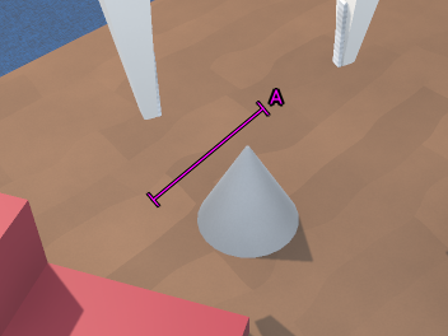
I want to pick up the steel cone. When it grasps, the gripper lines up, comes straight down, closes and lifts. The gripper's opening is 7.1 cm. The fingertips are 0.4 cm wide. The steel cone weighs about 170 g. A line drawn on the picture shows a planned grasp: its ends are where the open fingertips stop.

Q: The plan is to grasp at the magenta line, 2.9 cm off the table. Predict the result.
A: The fingers miss it, and close on air.
